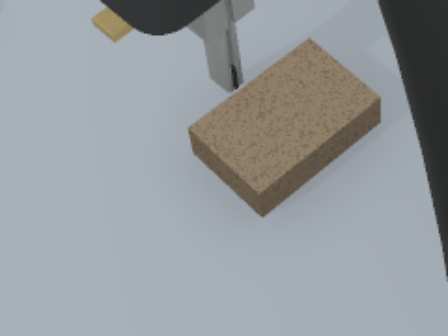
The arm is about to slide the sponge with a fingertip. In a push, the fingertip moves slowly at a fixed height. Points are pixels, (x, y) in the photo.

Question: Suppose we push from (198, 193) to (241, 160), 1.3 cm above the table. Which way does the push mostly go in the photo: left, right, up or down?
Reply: right

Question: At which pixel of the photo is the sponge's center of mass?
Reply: (286, 125)

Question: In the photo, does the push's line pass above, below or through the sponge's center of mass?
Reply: Through it

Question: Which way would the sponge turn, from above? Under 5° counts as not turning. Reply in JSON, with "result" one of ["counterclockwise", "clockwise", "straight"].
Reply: {"result": "straight"}
